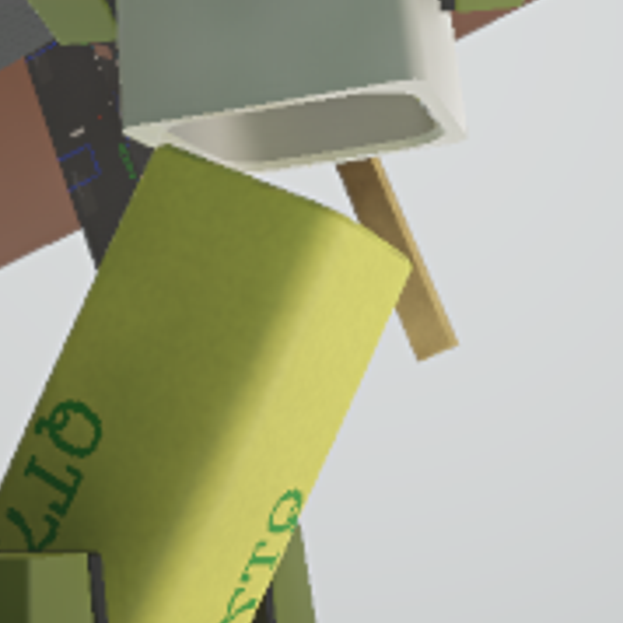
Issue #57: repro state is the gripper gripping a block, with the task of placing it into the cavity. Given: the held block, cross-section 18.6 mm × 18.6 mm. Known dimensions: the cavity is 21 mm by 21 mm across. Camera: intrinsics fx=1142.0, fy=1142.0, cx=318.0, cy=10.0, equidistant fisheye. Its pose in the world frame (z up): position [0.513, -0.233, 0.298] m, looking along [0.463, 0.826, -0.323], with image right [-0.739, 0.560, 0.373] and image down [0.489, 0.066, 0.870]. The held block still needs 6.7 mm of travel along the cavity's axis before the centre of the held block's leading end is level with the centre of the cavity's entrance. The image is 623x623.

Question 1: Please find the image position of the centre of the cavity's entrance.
(308, 136)

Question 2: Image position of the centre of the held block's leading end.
(289, 203)

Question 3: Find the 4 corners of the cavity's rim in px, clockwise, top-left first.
(149, 130), (401, 88), (445, 140), (235, 174)

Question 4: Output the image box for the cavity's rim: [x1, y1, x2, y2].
[149, 88, 445, 174]

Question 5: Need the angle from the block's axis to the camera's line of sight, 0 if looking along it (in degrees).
85°

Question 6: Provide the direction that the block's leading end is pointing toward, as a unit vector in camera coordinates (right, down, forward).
[0.40, -0.88, 0.25]

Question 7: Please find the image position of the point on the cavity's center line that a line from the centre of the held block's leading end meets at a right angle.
(315, 211)

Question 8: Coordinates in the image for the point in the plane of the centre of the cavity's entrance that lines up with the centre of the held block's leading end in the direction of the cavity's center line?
(281, 123)

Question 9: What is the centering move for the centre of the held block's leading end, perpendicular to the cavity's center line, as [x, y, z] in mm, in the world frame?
[1.6, 5.6, 0.5]

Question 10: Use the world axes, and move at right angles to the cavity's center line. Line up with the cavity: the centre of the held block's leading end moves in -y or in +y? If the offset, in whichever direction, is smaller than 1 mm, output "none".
+y

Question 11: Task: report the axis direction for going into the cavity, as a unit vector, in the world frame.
[-0.23, 0.16, -0.96]

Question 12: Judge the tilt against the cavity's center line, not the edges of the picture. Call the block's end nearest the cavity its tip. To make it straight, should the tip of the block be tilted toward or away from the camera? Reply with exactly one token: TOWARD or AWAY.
AWAY

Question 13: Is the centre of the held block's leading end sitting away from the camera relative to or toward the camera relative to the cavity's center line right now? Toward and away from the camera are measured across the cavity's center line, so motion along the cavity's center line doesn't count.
Toward

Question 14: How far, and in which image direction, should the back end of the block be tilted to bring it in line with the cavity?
30° to the right

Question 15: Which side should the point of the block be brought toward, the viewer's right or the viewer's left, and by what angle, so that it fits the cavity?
The viewer's left, 30°

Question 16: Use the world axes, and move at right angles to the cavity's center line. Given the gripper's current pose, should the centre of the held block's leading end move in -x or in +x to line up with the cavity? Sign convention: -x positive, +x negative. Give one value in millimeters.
-2

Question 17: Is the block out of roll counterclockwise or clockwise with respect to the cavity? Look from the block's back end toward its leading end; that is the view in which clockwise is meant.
Counterclockwise
